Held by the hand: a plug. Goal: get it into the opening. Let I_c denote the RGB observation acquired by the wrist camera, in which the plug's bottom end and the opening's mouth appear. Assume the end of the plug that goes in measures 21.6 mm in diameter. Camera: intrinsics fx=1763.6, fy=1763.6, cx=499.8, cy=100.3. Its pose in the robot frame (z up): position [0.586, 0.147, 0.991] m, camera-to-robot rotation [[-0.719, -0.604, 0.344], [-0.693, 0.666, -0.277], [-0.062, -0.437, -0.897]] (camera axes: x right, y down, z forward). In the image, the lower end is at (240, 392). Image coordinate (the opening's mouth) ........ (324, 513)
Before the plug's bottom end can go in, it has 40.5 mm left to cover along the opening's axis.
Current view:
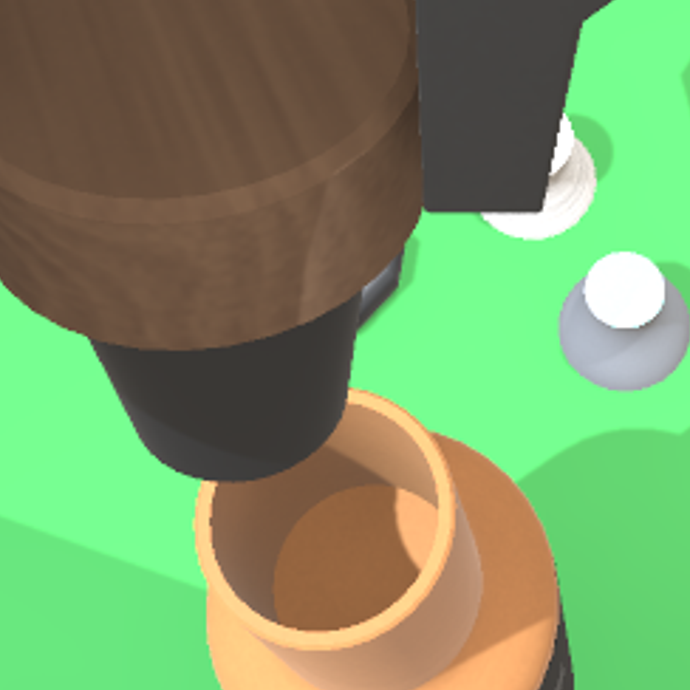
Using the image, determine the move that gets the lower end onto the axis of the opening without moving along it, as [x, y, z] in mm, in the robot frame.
[-0.1, -0.2, 0.0]
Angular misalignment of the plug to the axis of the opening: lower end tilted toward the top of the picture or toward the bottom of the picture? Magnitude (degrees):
21.2 deg down
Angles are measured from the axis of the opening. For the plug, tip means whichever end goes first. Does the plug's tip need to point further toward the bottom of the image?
No
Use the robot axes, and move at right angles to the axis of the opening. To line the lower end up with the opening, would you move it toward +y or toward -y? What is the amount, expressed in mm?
0 mm
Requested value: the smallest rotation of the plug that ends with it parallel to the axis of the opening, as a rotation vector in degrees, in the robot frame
[-18, -12, 0]
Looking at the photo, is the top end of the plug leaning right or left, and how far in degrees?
Right, 3.3°
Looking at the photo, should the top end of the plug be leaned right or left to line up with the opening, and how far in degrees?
Left, 3.3°
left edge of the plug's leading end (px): (132, 390)
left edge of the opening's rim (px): (210, 514)
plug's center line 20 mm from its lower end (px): (210, 209)
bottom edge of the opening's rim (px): (318, 631)
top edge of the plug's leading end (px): (251, 309)
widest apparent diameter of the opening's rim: 236 px
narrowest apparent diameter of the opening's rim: 222 px
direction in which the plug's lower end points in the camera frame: [0.00, 0.73, 0.68]
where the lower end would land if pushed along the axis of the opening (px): (321, 513)
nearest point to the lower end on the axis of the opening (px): (243, 391)
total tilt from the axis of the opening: 21.5 deg
